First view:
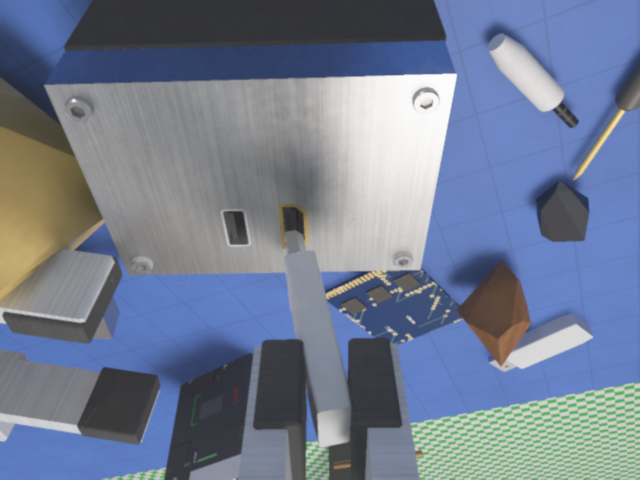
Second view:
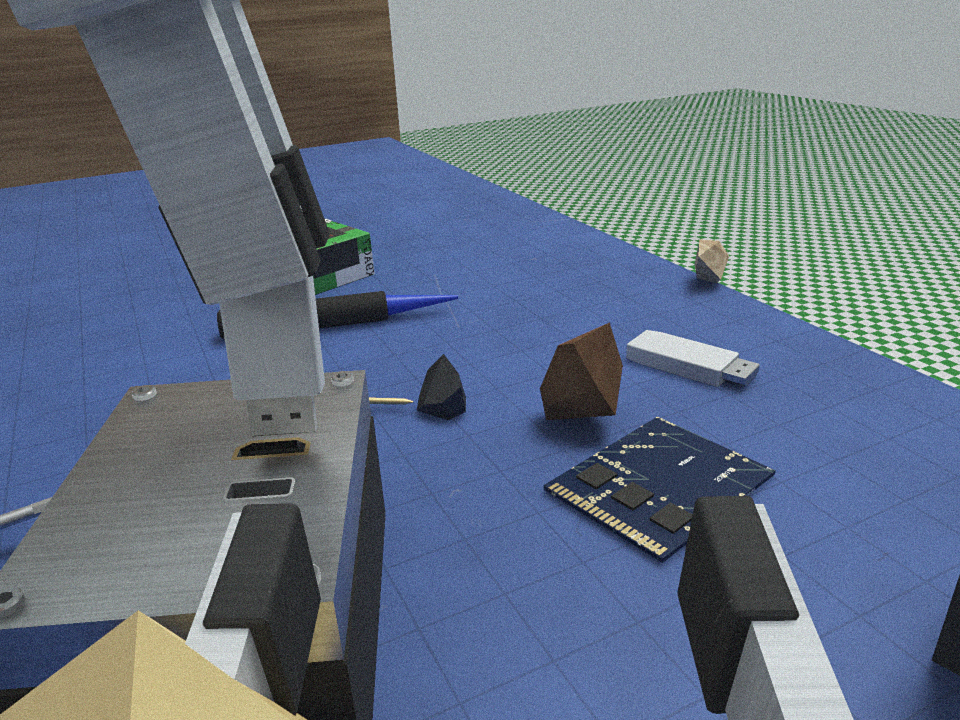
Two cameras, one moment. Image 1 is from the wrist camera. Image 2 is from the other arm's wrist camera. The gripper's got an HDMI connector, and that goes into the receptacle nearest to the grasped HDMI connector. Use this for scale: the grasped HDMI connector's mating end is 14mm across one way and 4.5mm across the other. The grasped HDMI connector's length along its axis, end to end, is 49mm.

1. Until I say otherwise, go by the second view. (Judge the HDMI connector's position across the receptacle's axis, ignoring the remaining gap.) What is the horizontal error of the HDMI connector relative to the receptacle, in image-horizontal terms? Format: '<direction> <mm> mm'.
right 3.5 mm
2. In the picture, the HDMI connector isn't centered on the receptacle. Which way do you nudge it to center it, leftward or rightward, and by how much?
Leftward, 3.5 mm
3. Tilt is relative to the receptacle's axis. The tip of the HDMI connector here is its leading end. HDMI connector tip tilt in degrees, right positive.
-3.2
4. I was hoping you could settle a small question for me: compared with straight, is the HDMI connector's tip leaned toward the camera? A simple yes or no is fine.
Yes
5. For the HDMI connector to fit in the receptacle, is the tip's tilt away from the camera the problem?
No
